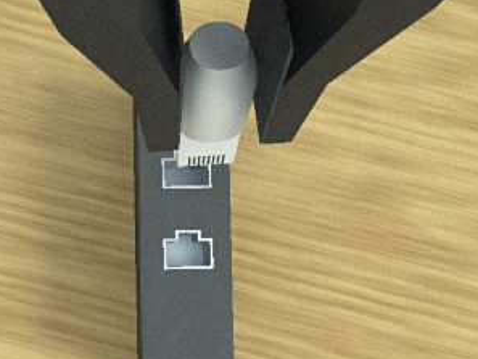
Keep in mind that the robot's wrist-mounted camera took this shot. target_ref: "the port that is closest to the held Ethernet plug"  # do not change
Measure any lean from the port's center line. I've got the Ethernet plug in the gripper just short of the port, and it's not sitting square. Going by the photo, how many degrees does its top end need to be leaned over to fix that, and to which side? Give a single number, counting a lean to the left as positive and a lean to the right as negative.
-3°
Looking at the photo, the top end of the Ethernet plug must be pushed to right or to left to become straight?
right
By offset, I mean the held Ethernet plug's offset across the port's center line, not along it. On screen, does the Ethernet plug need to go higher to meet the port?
Yes
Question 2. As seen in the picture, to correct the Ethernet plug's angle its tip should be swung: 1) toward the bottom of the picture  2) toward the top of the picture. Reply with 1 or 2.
2
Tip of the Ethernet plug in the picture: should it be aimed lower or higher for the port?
higher
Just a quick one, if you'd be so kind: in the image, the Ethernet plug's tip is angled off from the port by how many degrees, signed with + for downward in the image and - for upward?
+19°
